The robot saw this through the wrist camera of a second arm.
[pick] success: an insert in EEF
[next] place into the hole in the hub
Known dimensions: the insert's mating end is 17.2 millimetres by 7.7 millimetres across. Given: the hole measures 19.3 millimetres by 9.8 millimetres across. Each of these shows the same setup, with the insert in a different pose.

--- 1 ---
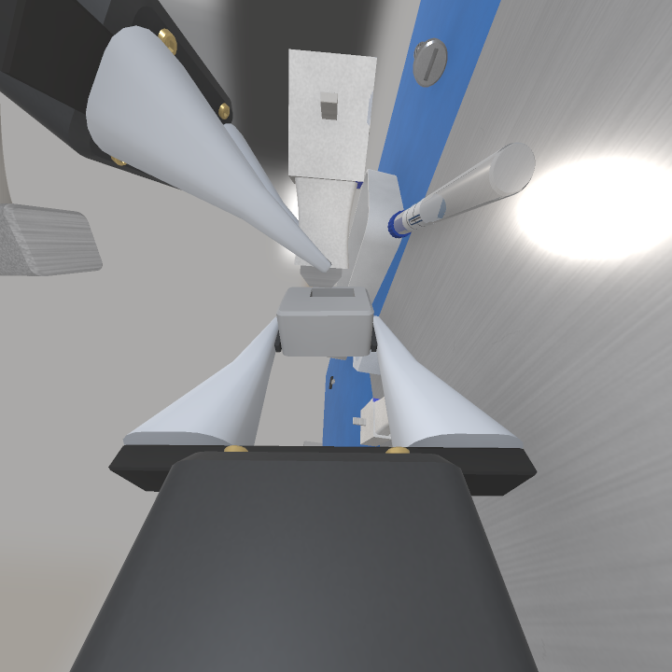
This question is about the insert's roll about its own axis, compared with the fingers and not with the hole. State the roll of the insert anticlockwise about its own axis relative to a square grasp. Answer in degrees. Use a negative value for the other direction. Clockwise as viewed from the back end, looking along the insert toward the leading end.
0

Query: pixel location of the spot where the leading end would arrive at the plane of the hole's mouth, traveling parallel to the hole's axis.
[320, 292]

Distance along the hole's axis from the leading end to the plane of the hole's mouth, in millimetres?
2.8 mm

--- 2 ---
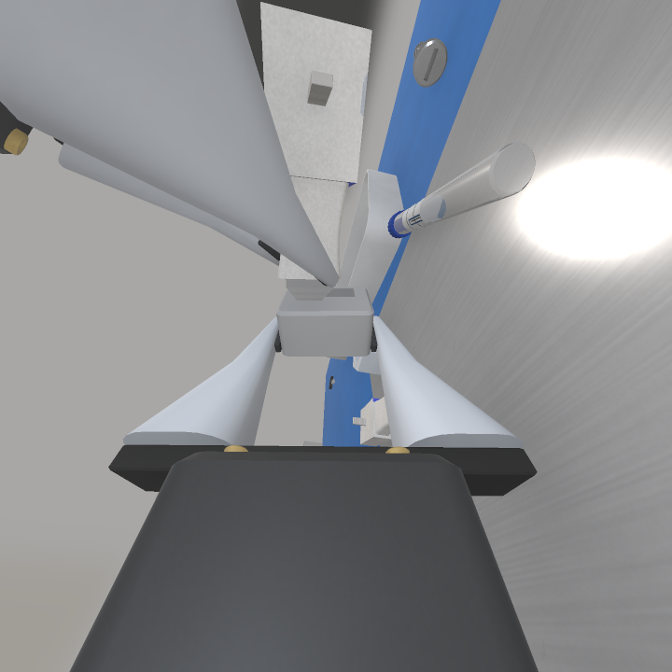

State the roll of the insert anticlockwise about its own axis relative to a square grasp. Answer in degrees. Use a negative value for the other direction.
-30

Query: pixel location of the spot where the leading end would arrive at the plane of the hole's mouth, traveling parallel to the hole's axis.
[309, 305]

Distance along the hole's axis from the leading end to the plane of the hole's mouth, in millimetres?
2.7 mm
